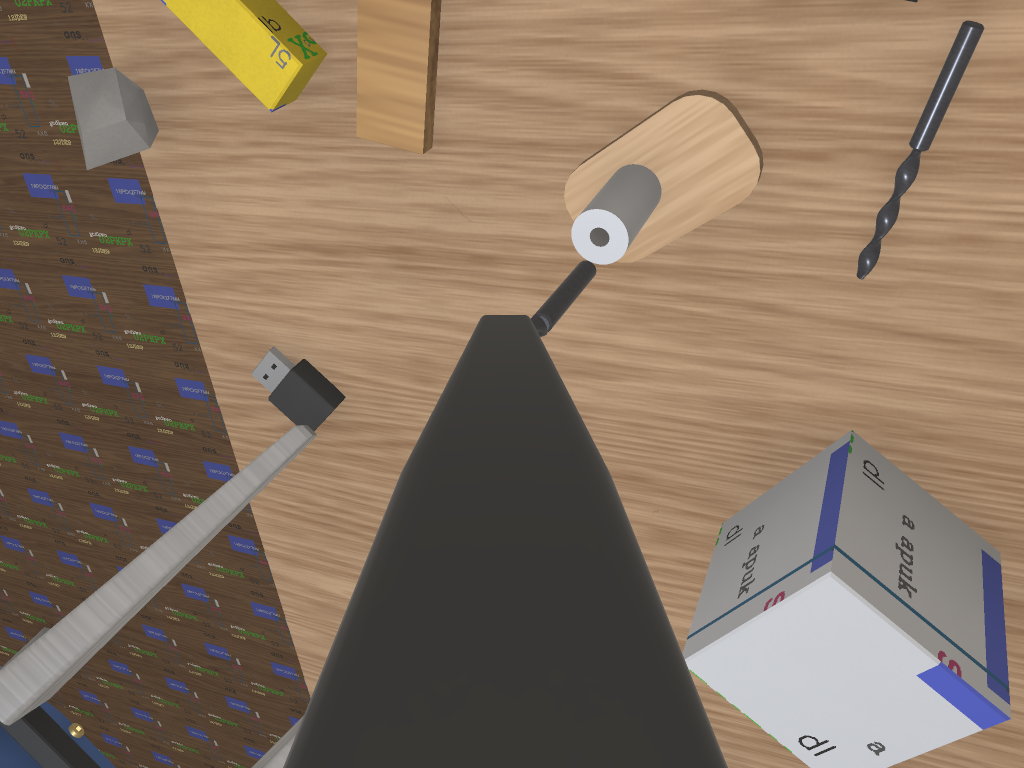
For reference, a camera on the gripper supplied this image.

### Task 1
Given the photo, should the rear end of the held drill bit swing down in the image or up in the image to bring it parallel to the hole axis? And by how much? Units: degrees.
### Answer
Down, 1 degree
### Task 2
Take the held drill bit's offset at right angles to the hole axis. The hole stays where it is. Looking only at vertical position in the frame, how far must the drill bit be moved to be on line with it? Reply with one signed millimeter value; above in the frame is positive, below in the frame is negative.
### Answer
+2 mm
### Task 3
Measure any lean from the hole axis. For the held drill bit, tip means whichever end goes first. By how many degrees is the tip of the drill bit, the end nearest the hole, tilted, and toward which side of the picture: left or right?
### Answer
2° to the right
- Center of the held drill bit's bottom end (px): [587, 269]
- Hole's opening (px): [599, 237]
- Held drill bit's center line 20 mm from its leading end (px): [549, 313]
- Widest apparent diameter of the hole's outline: 21 px
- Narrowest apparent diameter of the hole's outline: 18 px
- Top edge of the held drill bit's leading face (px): [588, 259]
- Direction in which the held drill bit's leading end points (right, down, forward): [0.40, -0.49, 0.77]
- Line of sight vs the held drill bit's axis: 31 degrees
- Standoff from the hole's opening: 12 mm
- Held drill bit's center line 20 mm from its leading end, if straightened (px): [552, 316]
